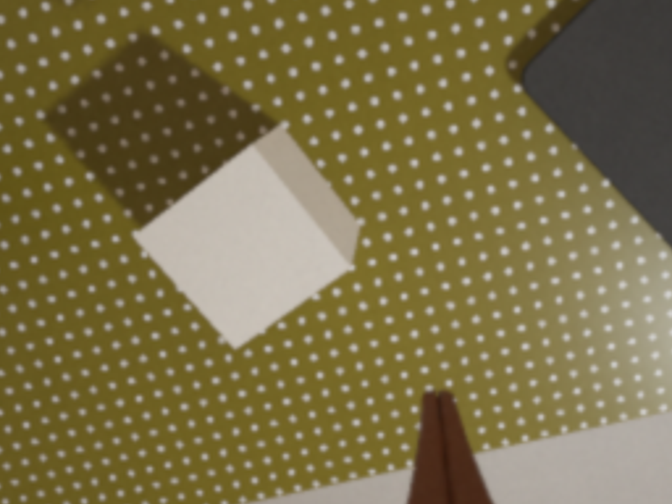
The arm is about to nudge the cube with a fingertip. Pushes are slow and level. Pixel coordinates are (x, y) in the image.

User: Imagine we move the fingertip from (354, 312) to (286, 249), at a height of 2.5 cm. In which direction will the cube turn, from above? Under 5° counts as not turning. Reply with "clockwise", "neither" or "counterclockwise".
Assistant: neither
